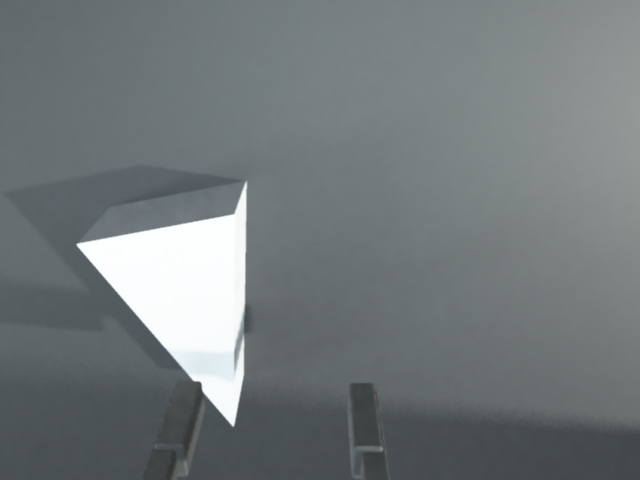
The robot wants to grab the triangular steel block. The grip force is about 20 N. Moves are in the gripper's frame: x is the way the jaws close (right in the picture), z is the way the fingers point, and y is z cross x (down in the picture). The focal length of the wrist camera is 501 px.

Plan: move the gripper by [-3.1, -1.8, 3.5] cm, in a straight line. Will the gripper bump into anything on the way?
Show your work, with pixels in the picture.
Path of the gripper's tip: [276, 396] to [192, 280]
Height above the table: 3.2 cm to -0.3 cm
After 1.2 cm, a finger hits the triangular steel block at [182, 366].
Answer: Yes.
